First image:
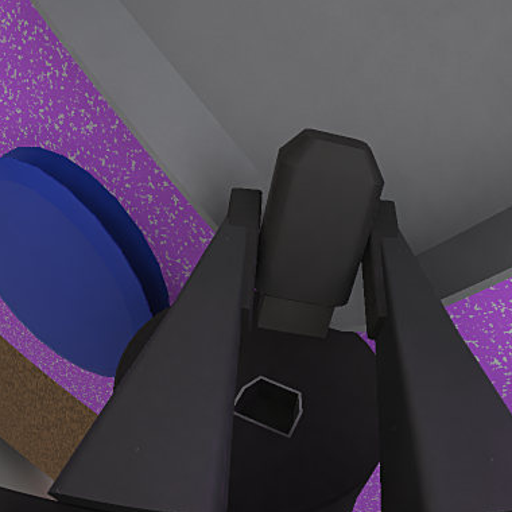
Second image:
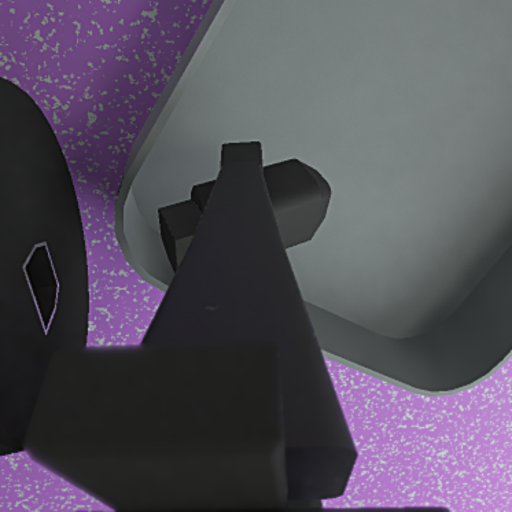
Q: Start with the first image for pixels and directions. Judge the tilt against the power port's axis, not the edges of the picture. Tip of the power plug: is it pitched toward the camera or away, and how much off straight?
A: Toward, 15°
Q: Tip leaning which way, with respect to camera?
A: Toward the camera.
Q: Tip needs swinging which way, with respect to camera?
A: Away from the camera.
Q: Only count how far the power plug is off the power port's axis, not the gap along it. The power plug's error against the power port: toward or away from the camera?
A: Away
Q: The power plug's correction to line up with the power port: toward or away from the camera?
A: Toward
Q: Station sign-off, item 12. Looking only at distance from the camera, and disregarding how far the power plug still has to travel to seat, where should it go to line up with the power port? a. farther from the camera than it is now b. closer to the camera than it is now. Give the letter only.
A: b
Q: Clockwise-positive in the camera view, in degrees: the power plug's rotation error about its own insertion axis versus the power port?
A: -22°
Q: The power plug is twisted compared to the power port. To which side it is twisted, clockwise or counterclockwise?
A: Counterclockwise
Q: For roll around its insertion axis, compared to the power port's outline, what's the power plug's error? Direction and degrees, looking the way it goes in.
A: Counterclockwise 22°
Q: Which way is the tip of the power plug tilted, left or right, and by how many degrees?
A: Left, 2 degrees
